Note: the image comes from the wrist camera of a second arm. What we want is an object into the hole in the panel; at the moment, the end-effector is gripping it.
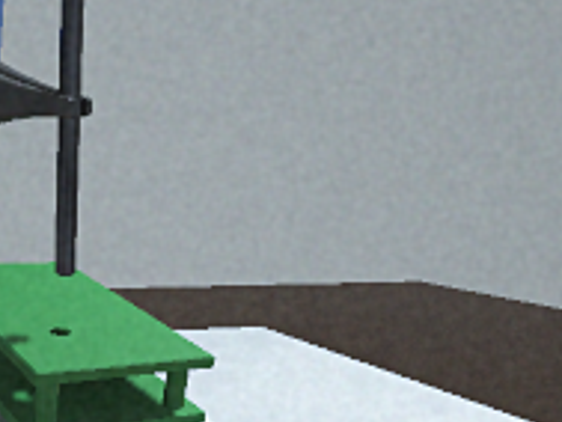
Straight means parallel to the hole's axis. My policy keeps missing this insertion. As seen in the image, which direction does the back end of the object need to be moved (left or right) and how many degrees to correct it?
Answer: Right, 4 degrees

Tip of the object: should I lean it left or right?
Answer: Left.
